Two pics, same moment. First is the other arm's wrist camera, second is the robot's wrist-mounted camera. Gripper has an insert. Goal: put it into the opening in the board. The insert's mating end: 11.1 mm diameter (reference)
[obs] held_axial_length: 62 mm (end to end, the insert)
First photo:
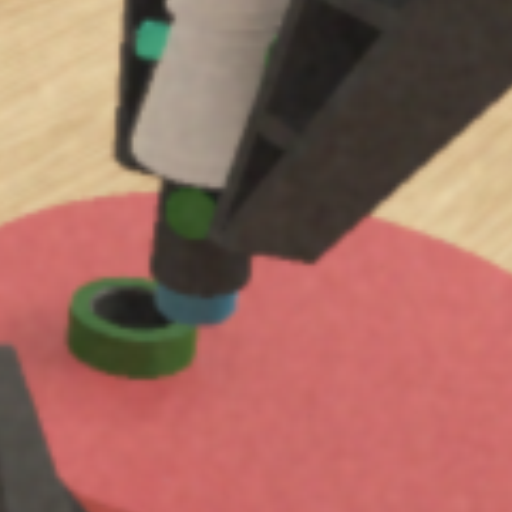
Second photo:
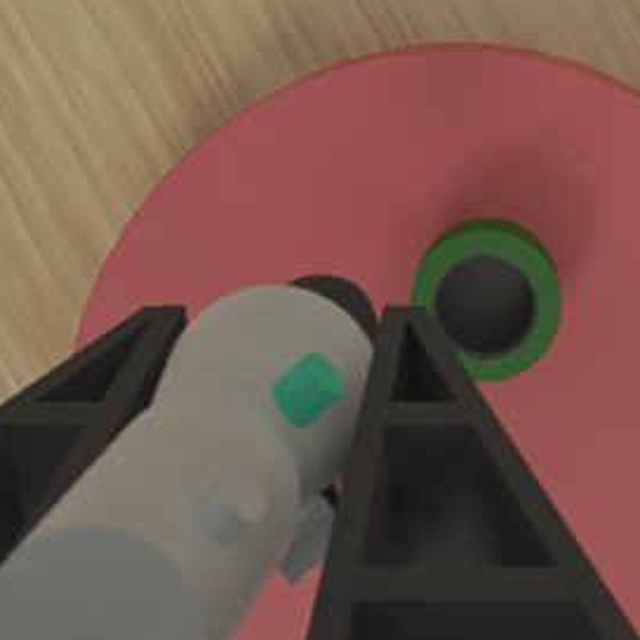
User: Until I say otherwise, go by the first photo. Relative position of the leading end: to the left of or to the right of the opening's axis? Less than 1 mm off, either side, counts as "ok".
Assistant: right

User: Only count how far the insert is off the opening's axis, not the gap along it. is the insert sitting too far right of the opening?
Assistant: yes

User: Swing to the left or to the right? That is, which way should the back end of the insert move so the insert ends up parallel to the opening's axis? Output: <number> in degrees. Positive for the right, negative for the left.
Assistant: 2

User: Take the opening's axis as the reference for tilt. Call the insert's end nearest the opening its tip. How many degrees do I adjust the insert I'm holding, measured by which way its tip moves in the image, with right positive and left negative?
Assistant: -2°

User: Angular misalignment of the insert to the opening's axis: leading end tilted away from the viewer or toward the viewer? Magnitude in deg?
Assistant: away, 4°

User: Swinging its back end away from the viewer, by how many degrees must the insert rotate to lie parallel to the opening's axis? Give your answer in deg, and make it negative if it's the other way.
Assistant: 4

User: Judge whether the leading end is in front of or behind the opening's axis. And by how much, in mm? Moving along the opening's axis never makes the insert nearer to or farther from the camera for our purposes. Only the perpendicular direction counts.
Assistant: in front, 16.0 mm
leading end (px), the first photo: x=195, y=305
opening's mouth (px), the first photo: x=135, y=307
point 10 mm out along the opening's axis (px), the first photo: x=142, y=248
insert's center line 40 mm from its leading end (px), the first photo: x=226, y=36
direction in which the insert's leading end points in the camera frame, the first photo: [0.02, 0.84, 0.54]
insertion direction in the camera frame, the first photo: [-0.03, 0.87, 0.49]
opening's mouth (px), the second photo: x=485, y=306
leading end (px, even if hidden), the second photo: x=330, y=320
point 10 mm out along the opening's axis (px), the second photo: x=482, y=336
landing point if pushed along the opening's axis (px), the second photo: x=345, y=291
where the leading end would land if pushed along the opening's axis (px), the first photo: x=186, y=369

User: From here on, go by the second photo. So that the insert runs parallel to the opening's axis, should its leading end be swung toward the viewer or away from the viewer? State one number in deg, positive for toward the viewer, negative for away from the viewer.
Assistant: 3

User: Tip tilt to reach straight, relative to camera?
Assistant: 3° toward the camera.
